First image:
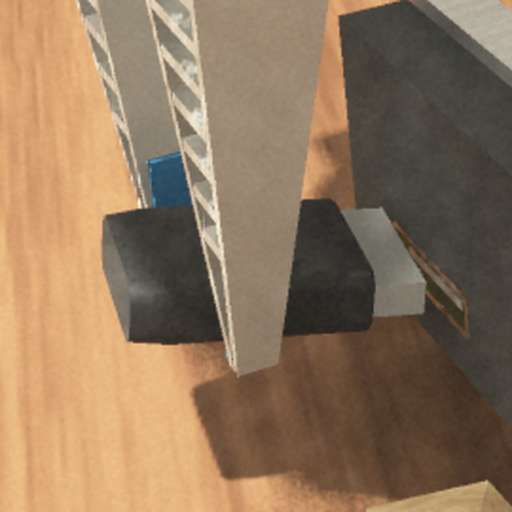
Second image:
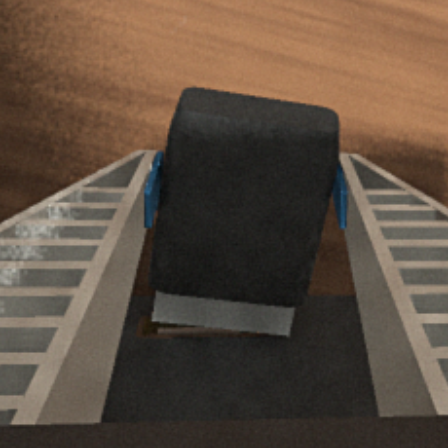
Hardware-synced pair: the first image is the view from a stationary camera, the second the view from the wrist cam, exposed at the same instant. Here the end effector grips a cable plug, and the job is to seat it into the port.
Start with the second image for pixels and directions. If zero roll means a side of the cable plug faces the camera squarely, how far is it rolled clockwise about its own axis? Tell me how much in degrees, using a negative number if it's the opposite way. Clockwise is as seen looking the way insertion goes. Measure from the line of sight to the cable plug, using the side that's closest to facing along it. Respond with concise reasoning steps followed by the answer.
Across its tip, its midline runs from [153, 312] to [288, 327]
Square to the camera, that would run from [154, 309] to [288, 330]
So it's rolled about 4° anticlockwise
Answer: -4
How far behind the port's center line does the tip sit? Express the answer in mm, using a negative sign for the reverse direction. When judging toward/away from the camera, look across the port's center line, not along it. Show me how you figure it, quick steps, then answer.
The second image: tip at [221, 319], port at [211, 325]
The first image: tip at [403, 259], port at [430, 278]
Let g be the gap along the axis, d the offset away from the second image's camera, and s the offset to the right in the second image
s ≈ 1.9 mm
In the second image it looks 1.0 mm out along the axis: 0.86 g + 0.51 d = 1.0
In the first image it looks -4.0 mm across the axis (down is positive): 0.86 d - 0.51 s = -4.0
Solving: g = 3.3 mm, d = -3.5 mm
Answer: -3.5
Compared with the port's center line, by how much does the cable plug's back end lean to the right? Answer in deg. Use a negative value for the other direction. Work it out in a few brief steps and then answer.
Tip at [221, 319]
30 mm back along its center line: [247, 183]
If it were straight, that would be at [224, 169]
The difference has a component of 22.9 px to the right
At about 5.76 px/mm, that's 22.9 / 5.76 = 4.0 mm
Its back end leans asin(4.0 / 30) = 8° that way, so its tip points to the left
Answer: 8
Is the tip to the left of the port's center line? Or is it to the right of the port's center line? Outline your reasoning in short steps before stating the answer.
Tip at [221, 319], port at [211, 325]
Gap along the axis ≈ 3.3 mm
Pushed straight in, it lands at [221, 335]
Its miss has a component of 10.1 px to the right
Scale that way ≈ 5.33 px/mm
Offset = 10.1 / 5.33 = 1.9 mm
Answer: right
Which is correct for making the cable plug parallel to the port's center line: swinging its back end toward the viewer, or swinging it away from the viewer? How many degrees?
away, 10°
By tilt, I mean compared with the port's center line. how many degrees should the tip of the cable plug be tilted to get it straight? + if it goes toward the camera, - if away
+10°
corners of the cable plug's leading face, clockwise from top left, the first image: [383, 207], [427, 282], [424, 313], [380, 237]
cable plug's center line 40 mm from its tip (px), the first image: [145, 275]
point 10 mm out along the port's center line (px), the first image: [370, 296]
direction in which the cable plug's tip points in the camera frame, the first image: [0.94, -0.02, 0.33]
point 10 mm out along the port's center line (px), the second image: [212, 278]
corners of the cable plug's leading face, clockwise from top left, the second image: [155, 303], [288, 317], [288, 336], [151, 322]
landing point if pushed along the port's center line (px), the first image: [423, 253]
